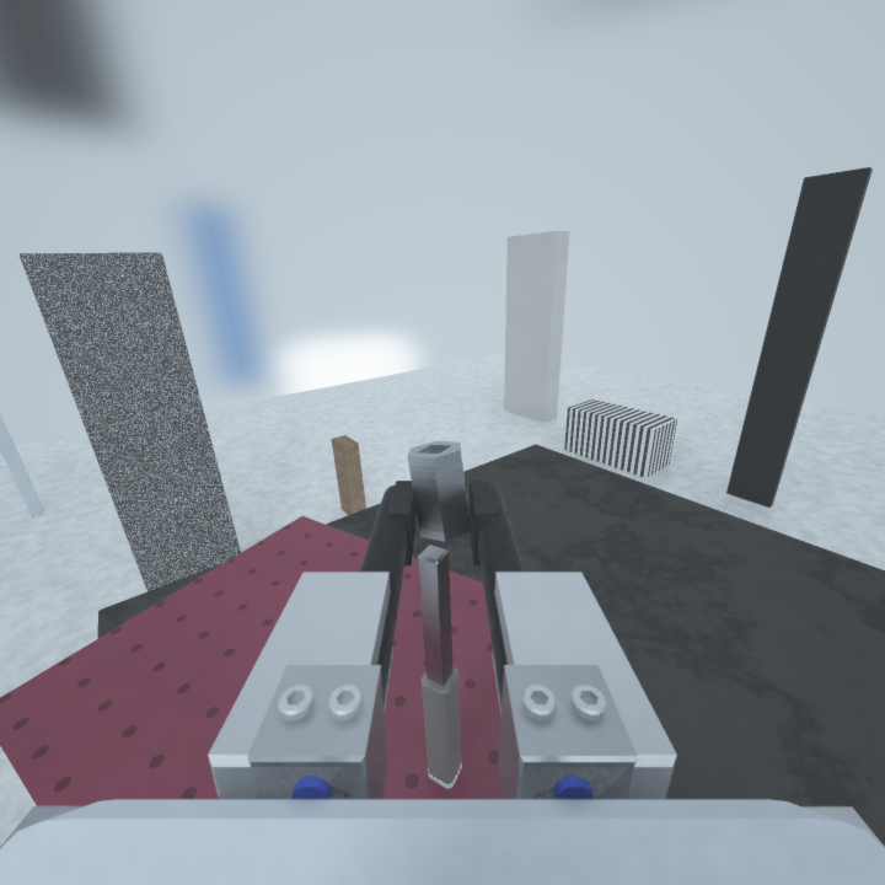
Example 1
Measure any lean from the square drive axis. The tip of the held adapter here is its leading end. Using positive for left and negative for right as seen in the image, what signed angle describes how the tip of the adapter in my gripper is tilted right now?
-5°

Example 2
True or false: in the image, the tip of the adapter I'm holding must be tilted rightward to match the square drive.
False

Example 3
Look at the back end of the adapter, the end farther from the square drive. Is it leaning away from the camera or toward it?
Away

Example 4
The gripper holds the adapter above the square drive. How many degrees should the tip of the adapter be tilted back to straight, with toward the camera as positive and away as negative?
-6°

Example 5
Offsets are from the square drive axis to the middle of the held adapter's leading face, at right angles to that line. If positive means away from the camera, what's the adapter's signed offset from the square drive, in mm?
+1.8 mm

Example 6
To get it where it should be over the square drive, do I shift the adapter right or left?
left

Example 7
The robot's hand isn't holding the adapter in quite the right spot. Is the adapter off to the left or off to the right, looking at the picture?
It's off to the right.

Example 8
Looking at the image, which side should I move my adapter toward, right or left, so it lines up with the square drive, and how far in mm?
Left, 5.5 mm
